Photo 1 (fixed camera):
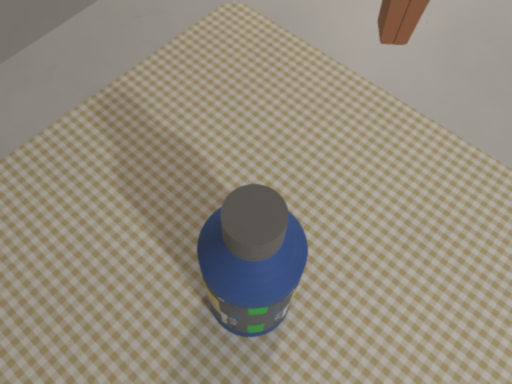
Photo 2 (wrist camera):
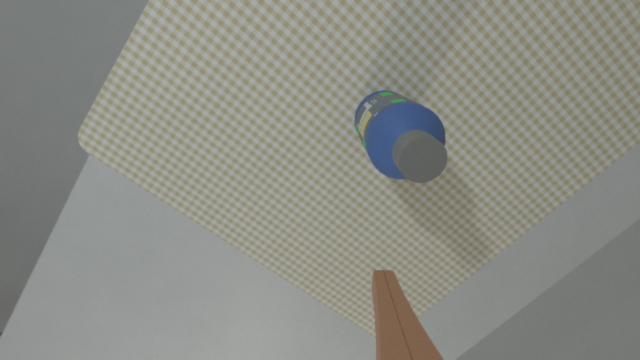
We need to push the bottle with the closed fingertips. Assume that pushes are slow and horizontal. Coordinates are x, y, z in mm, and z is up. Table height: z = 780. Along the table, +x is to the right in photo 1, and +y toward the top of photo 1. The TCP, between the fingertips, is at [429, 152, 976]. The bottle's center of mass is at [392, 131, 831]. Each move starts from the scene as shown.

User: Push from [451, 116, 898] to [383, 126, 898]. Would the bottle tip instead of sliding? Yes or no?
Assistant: Yes

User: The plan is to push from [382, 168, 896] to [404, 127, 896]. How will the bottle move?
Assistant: It starts to tip over.

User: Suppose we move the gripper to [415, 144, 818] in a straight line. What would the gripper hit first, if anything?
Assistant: The bottle

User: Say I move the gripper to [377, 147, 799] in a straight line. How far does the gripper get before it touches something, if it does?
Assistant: About 99 mm
